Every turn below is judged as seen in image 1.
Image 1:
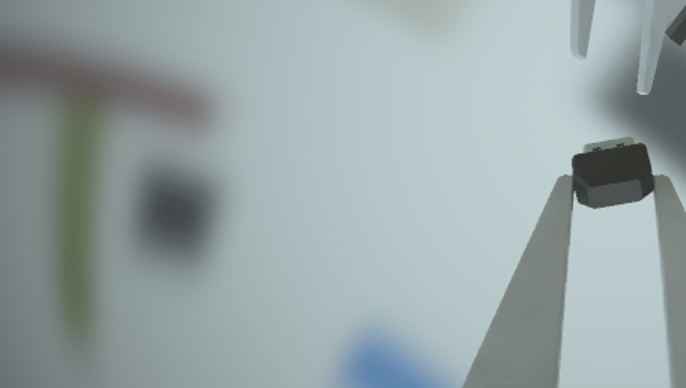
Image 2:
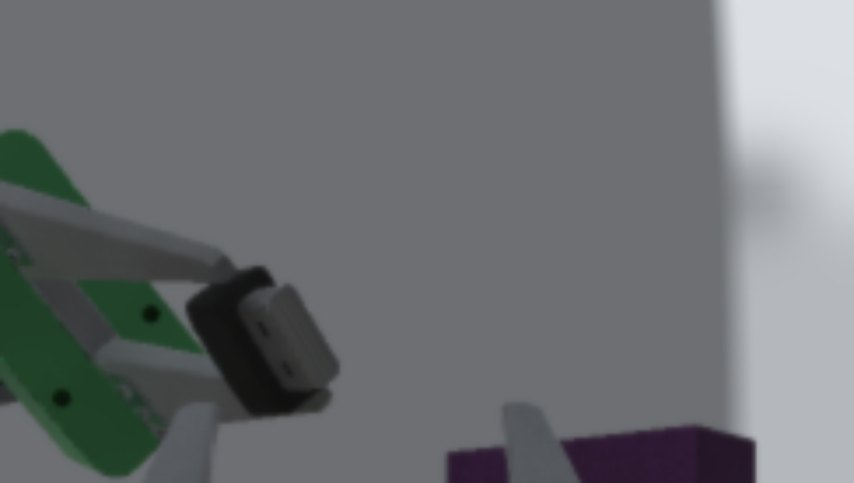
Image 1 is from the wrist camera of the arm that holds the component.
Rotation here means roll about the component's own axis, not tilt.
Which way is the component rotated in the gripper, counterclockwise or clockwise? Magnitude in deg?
9° counterclockwise
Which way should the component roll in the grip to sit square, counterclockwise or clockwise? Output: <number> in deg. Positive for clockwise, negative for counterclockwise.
9
